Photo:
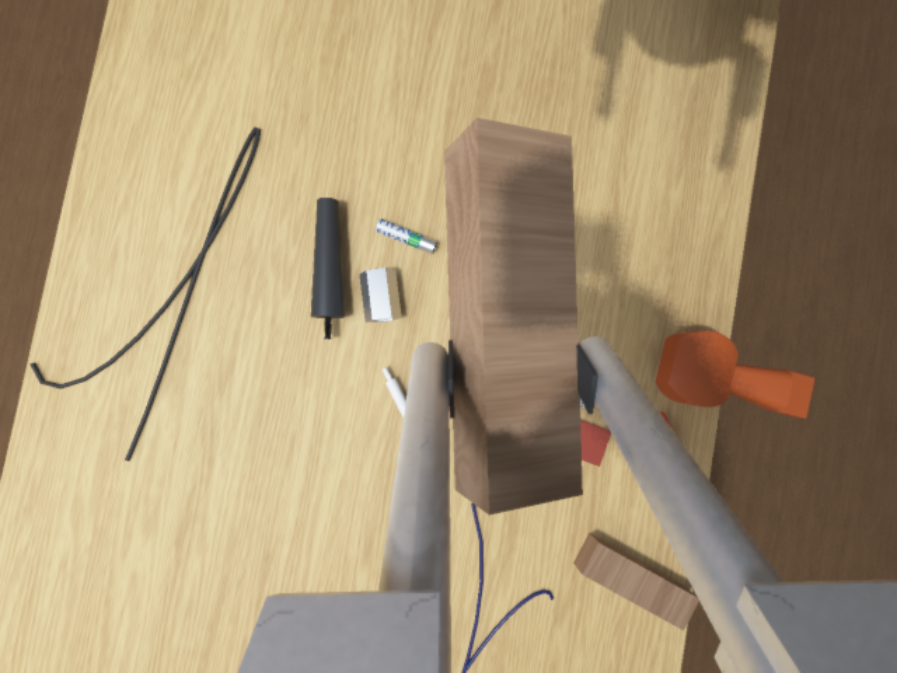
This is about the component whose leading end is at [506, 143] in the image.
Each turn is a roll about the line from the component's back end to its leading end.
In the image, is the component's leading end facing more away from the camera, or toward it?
Away
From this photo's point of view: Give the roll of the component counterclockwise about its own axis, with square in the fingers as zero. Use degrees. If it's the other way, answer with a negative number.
-25
